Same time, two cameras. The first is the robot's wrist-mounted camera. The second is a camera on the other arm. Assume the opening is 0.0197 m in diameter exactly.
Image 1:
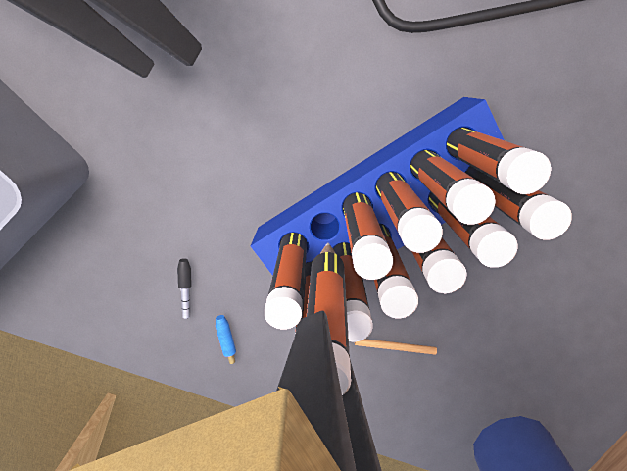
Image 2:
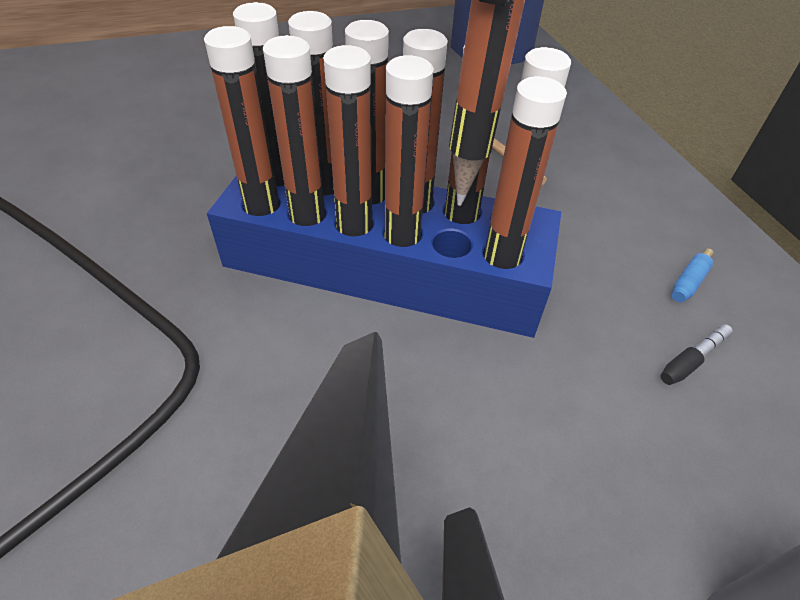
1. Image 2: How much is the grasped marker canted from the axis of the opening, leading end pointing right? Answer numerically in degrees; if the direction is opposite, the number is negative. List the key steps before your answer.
Leading end at (459, 204)
50 mm back along its center line: (477, 108)
If it were straight, that would be at (473, 108)
The difference has a component of 4.6 px right
At about 2.46 px/mm, that's 4.6 / 2.46 = 1.9 mm
Its rear end leans asin(1.9 / 50) = 2° that way, so its leading end points left
=> -2
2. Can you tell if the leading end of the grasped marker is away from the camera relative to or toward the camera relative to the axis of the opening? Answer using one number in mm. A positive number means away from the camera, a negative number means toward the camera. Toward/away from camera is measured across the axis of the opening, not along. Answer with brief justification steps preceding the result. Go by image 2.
Image 2: leading end at (459, 204), opening at (452, 242)
Image 1: leading end at (328, 244), opening at (324, 227)
Let g be the gap along the axis, d the offset away from image 2's camera, and s the offset to the right in image 2
s ≈ 0.9 mm
In image 2 it looks 18.5 mm out along the axis: 0.73 g + 0.68 d = 18.5
In image 1 it looks 1.8 mm across the axis (right is positive): 0.61 d - 0.8 s = 1.8
Solving: g = 21.5 mm, d = 4.1 mm
=> +4.1
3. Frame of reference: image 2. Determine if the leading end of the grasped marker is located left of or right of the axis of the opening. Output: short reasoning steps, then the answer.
Leading end at (459, 204), opening at (452, 242)
Gap along the axis ≈ 21.4 mm
Pushed straight in, it lands at (454, 237)
Its miss has a component of 1.8 px right
Scale that way ≈ 1.99 px/mm
Offset = 1.8 / 1.99 = 0.9 mm
=> right
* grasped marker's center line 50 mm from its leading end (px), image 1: (327, 283)
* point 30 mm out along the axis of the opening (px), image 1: (325, 244)
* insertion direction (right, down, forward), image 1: [0.00, -0.37, 0.93]
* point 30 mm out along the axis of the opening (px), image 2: (458, 195)
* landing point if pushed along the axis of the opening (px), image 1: (327, 232)
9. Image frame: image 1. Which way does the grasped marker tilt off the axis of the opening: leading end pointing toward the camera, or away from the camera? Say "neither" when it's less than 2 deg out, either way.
neither
